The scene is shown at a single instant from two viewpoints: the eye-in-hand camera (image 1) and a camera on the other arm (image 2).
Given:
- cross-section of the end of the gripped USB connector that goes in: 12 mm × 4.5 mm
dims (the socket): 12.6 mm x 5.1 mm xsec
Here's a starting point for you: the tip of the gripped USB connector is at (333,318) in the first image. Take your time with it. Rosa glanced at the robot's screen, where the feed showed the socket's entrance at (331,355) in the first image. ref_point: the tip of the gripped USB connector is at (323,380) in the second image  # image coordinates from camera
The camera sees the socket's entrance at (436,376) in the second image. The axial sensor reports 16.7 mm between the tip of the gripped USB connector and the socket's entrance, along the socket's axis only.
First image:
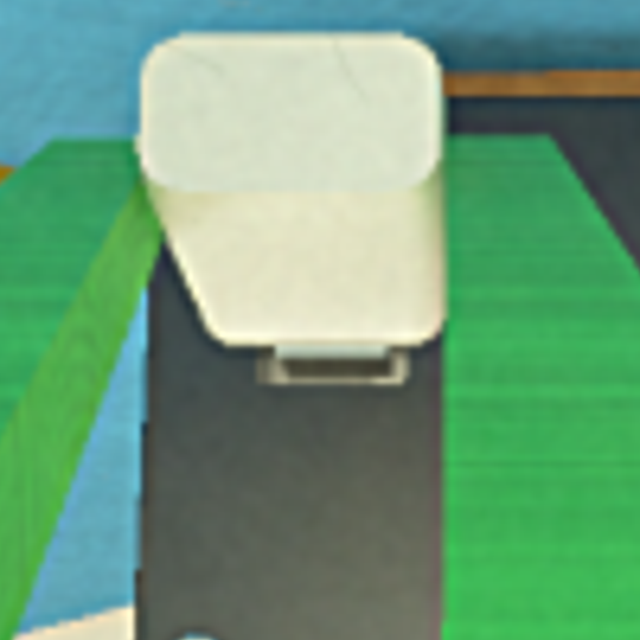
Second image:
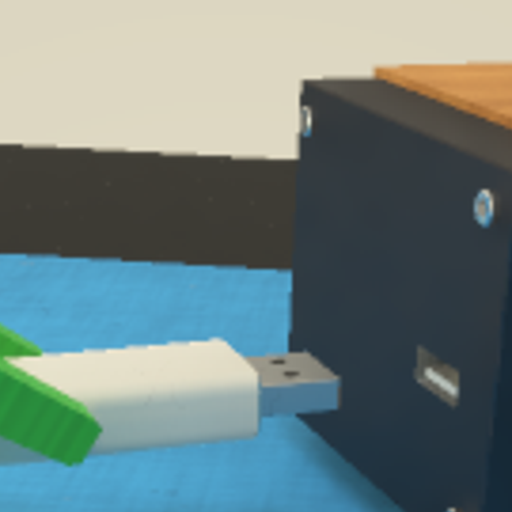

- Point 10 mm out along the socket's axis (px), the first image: (322,330)
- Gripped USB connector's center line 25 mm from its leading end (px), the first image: (315,234)
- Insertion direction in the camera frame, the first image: [0.02, 0.30, 0.95]
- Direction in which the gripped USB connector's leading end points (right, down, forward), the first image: [0.00, 0.31, 0.95]
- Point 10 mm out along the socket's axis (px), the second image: (371,382)
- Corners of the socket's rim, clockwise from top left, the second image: (418,344), (459,372), (455,408), (415,379)
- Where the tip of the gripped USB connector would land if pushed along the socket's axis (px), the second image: (432,369)
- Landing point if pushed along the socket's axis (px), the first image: (347,360)
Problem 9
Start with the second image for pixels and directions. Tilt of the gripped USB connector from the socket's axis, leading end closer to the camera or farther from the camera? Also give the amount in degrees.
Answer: 1° closer
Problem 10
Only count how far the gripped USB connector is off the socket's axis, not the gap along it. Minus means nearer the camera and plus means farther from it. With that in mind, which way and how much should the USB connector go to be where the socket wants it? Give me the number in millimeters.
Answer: -1.1 mm
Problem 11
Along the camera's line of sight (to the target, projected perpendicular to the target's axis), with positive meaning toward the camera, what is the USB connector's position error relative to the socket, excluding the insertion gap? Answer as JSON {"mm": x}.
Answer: {"mm": -1.1}
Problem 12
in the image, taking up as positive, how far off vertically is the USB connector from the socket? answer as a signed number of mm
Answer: +1.0 mm
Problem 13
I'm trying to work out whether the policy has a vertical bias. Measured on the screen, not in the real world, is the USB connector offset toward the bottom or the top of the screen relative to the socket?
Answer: Top
